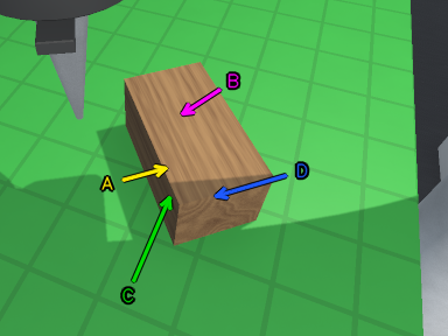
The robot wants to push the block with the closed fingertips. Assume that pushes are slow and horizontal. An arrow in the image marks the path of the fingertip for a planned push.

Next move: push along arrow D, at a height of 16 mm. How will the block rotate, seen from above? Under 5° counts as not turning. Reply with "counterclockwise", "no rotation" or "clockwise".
clockwise
